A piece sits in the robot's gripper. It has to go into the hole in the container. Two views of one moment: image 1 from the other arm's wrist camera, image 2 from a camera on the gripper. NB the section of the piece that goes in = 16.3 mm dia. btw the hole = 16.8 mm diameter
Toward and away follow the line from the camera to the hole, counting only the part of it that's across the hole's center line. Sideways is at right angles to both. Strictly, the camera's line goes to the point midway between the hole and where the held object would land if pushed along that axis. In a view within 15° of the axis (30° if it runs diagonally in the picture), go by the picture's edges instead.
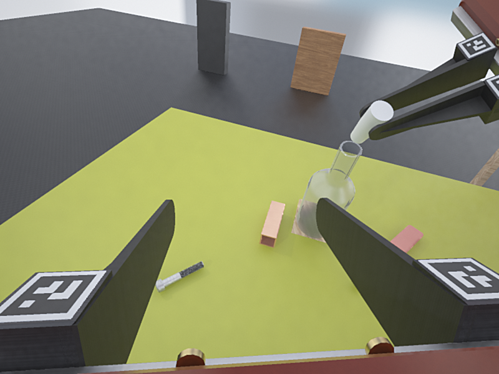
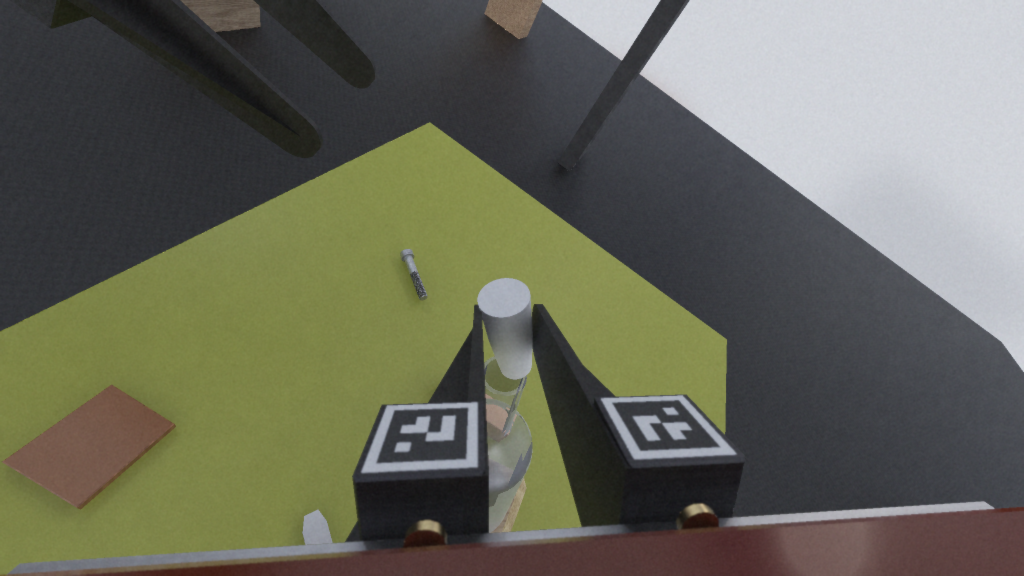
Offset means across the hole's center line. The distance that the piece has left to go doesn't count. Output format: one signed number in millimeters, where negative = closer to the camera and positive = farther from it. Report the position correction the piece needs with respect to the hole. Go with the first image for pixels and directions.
-4.3
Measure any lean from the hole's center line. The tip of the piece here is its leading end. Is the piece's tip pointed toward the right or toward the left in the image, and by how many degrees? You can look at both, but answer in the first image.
Toward the left, 10°
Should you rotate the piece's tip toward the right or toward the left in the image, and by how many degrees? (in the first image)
Toward the right, 10°
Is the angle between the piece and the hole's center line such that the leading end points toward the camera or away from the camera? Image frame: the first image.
Away
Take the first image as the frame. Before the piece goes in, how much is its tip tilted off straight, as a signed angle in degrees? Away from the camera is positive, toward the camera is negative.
+11°
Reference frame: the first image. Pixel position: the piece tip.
(357, 137)
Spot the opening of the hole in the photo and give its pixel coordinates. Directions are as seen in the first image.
(351, 148)
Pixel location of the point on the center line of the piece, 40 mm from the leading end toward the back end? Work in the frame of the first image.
(381, 110)
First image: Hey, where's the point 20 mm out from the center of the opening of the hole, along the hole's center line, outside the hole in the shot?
(358, 133)
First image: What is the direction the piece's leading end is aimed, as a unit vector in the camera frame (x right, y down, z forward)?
[-0.07, 0.31, 0.95]
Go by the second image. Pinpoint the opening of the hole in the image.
(503, 374)
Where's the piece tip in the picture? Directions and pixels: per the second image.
(515, 365)
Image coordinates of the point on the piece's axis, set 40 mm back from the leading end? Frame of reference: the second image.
(504, 297)
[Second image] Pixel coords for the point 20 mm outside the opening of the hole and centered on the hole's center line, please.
(511, 345)
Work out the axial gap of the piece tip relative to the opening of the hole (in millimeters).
11.5 mm
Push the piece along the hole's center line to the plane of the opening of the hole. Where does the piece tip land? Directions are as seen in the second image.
(511, 380)
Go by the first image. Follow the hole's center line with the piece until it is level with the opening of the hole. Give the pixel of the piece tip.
(353, 145)
